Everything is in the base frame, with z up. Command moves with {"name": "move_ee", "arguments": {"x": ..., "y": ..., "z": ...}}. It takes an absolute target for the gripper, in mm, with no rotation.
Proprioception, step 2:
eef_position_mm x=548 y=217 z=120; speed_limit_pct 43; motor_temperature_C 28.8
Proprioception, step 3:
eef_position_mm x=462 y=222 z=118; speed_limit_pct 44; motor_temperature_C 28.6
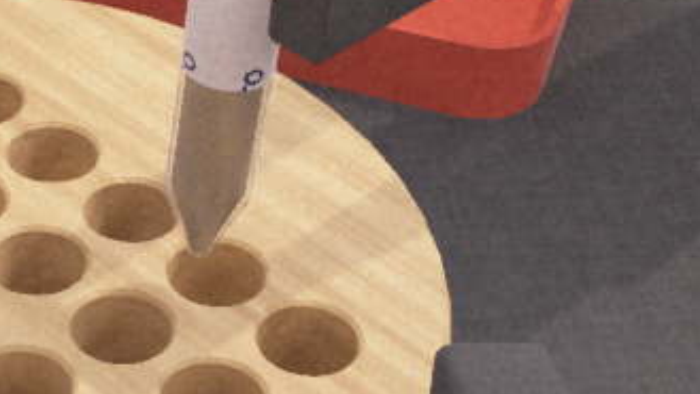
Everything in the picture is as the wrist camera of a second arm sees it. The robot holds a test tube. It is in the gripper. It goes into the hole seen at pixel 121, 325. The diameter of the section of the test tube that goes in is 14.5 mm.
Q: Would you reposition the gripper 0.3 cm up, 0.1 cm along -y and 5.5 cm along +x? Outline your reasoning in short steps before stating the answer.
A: Now at x=462 y=222 z=118
Move by x=55 y=-1 z=3
x: 462 + 55 = 517
y: 222 - 1 = 221
z: 118 + 3 = 121
=> {"name": "move_ee", "arguments": {"x": 517, "y": 221, "z": 121}}

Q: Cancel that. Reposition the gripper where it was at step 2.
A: {"name": "move_ee", "arguments": {"x": 548, "y": 217, "z": 120}}
